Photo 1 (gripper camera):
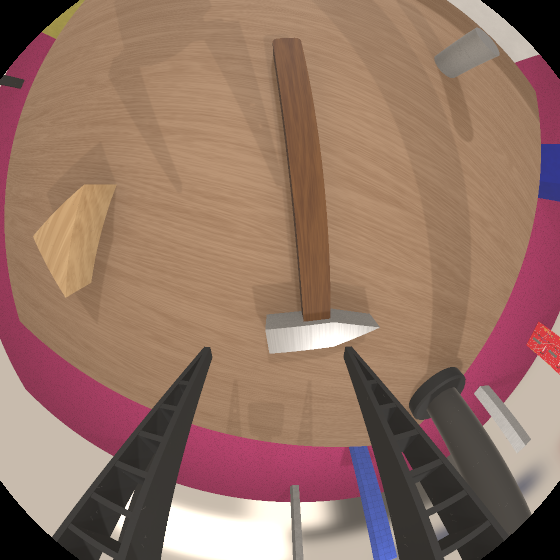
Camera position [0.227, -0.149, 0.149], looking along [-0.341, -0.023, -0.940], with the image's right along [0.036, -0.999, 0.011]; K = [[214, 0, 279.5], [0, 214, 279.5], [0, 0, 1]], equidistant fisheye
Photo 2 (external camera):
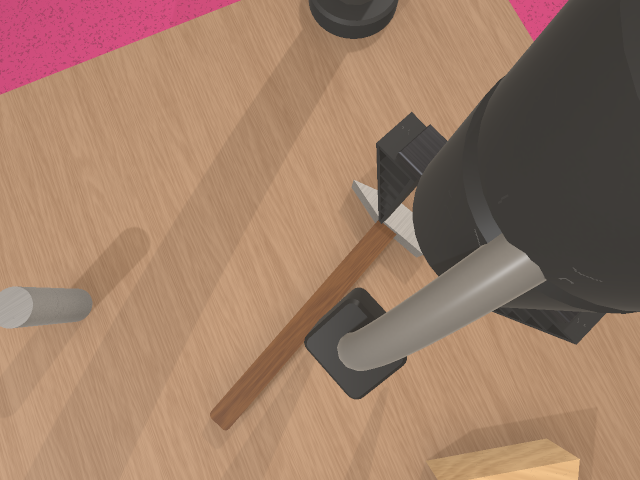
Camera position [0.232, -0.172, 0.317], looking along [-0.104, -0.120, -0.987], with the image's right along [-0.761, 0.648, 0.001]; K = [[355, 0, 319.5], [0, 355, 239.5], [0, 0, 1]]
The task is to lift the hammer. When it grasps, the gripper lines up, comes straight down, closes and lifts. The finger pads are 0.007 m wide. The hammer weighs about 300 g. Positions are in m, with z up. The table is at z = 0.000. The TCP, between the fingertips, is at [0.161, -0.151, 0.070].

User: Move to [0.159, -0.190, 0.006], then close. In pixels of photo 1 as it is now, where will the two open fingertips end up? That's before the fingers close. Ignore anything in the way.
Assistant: [287, 301] and [368, 300]

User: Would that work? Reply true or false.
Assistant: true

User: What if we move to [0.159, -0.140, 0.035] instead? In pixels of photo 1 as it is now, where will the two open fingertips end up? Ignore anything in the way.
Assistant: [209, 319] and [311, 319]

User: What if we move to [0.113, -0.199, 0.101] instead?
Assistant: [306, 457] and [412, 436]

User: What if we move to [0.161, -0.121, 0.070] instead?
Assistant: [158, 345] and [282, 352]

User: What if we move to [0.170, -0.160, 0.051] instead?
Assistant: [235, 318] and [354, 317]

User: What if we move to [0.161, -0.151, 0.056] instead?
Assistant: [218, 335] and [337, 335]

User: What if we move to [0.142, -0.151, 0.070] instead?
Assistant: [216, 379] and [337, 379]

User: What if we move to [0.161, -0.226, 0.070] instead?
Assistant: [363, 354] and [452, 340]
